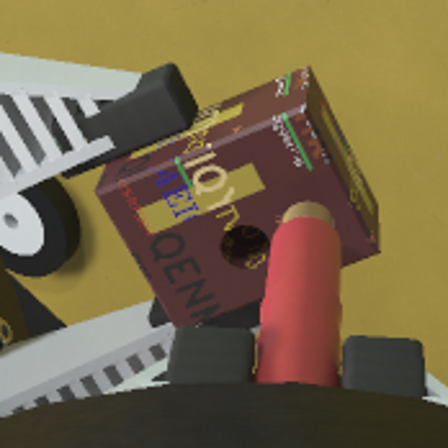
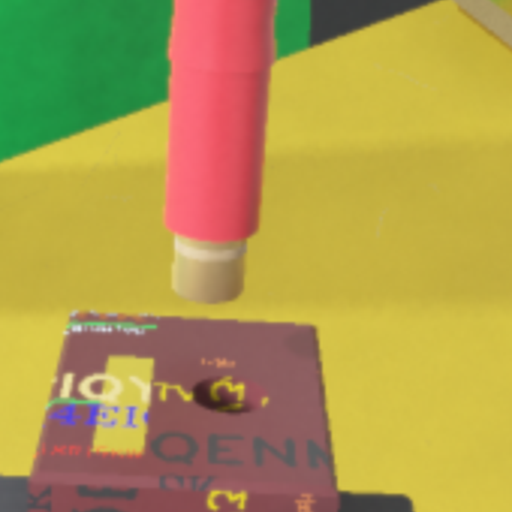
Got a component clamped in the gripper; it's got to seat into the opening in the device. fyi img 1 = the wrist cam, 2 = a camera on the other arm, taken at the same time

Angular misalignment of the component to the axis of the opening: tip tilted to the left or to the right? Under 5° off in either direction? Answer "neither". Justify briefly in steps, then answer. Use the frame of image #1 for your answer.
Tip at [308, 223]
30 mm back along its center line: [299, 346]
If it were straight, that would be at [299, 346]
The difference has a component of 0.0 px to the right
At about 8.93 px/mm, that's 0.0 / 8.93 = 0.0 mm
Its rear end leans asin(0.0 / 30) = 0° that way
=> neither
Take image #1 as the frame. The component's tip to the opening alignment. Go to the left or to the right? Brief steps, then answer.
Tip at [308, 223], opening at [245, 247]
Gap along the axis ≈ 5.5 mm
Pushed straight in, it lands at [309, 204]
Its miss has a component of 58.3 px to the right
Scale that way ≈ 7.16 px/mm
Offset = 58.3 / 7.16 = 8.1 mm
=> left
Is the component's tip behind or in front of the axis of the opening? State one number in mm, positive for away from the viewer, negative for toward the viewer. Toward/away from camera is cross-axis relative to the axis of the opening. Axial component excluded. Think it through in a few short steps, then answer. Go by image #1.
Image #1: tip at [308, 223], opening at [245, 247]
Image #2: tip at [208, 289], opening at [229, 394]
Let g be the gap along the axis, d the offset away from image #1's camera, and s the offset to the right in image #1
s ≈ 8.1 mm
In image #1 it looks -4.5 mm out along the axis: 0.49 g + 0.87 d - 0.04 s = -4.5
In image #2 it looks 9.9 mm out along the axis: 0.88 g - 0.23 d + 0.41 s = 9.9
Solving: g = 5.4 mm, d = -7.9 mm
=> -7.9
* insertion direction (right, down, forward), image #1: [-0.02, -0.38, 0.93]
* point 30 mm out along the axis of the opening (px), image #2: [251, 75]
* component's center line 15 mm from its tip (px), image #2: [217, 142]
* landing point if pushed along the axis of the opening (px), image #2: [205, 340]
